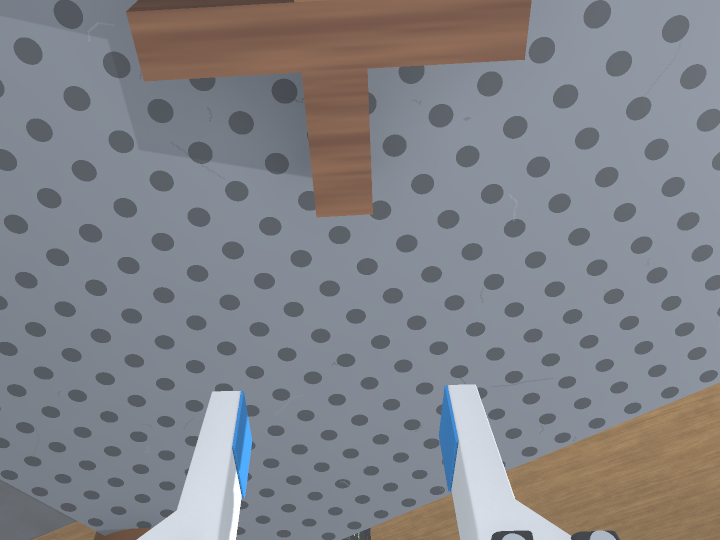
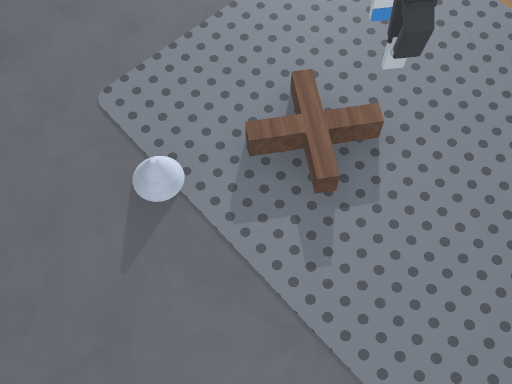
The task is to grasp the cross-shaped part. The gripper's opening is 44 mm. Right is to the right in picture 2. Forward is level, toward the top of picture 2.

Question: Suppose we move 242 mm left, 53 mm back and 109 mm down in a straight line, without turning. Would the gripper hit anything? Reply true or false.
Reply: false
